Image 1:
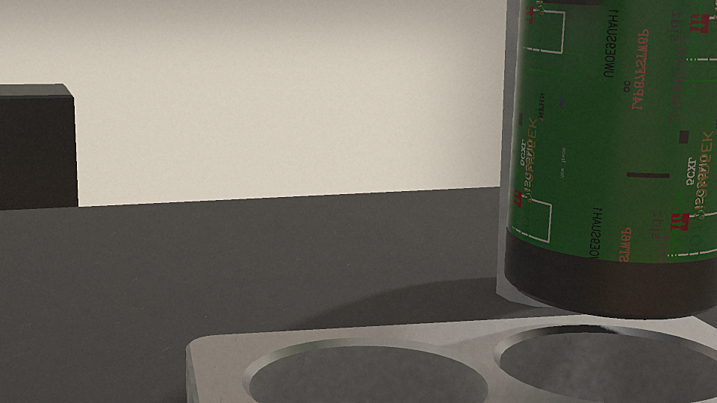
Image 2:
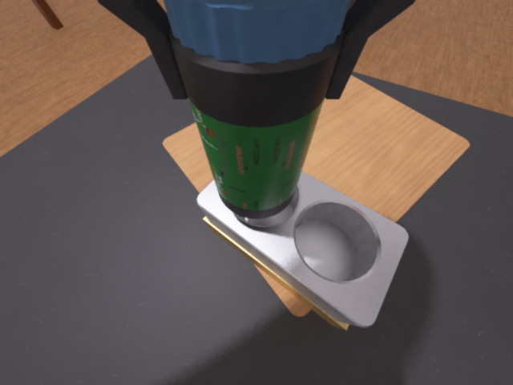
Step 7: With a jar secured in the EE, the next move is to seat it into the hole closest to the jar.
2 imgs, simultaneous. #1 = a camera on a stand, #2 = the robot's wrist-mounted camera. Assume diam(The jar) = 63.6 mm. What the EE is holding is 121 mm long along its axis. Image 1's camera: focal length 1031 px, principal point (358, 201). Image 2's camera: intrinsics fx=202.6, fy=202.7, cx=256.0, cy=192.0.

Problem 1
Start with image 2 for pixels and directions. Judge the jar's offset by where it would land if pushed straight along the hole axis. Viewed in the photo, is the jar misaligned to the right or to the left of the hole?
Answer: Left

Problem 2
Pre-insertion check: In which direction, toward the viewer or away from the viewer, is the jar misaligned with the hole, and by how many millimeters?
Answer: Toward the viewer, 4.7 mm

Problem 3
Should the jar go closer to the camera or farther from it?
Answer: Farther

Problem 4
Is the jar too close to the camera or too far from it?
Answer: Too close

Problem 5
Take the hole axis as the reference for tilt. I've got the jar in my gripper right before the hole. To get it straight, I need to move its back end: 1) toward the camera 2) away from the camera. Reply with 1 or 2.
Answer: 1

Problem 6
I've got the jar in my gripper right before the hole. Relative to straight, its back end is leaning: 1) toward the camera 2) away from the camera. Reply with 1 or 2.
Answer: 2
